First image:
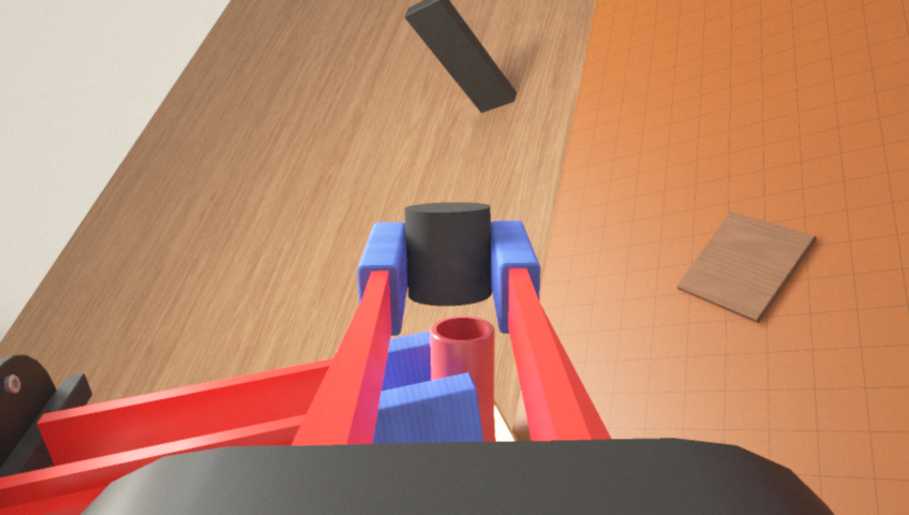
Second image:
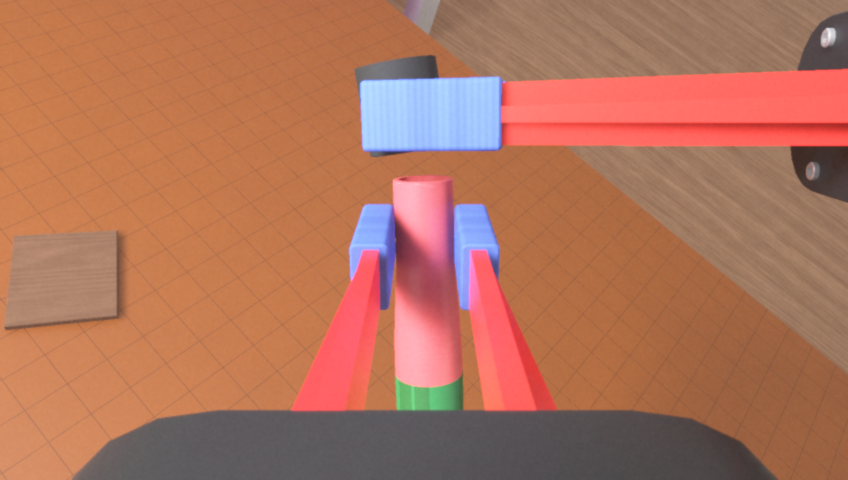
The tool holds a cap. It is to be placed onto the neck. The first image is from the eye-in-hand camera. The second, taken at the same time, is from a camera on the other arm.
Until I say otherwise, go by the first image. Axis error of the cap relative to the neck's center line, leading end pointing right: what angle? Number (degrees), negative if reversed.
1
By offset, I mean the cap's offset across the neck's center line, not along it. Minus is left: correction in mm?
3.2 mm
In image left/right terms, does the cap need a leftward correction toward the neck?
No
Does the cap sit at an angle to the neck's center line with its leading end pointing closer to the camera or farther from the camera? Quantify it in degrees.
Closer, 8°
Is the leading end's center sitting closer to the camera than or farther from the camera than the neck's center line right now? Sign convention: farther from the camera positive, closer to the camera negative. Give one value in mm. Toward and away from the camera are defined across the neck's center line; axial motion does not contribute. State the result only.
2.8
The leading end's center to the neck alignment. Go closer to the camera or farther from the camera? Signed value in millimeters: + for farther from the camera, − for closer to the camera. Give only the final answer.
-2.8
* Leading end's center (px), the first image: (450, 295)
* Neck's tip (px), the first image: (462, 328)
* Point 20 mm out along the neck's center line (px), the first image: (461, 256)
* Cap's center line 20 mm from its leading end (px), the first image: (447, 220)
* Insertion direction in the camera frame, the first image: [0.01, 0.95, 0.31]
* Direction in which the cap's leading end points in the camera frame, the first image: [0.03, 0.98, 0.18]
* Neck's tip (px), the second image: (422, 178)
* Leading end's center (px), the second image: (409, 150)
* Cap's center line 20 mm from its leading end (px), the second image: (397, 76)
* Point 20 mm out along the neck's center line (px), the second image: (420, 106)
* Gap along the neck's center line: 8.3 mm
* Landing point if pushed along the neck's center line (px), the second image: (410, 180)
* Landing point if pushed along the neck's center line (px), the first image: (450, 324)
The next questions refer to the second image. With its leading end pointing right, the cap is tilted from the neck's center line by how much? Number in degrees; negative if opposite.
8
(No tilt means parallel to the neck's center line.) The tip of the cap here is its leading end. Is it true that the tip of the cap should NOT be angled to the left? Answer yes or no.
no
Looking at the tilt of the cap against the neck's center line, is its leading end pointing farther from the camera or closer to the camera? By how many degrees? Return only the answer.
Closer, 1°
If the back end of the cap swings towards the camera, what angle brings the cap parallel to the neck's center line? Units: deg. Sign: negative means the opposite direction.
1
